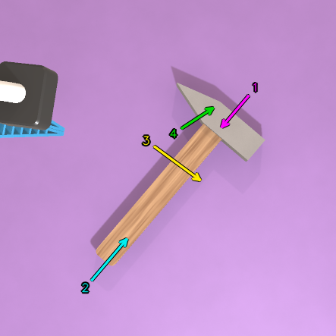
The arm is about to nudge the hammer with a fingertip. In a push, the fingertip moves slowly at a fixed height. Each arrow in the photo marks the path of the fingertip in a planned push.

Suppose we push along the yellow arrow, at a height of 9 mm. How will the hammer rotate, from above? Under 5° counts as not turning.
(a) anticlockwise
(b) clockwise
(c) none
a

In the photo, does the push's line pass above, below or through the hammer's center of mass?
Below it
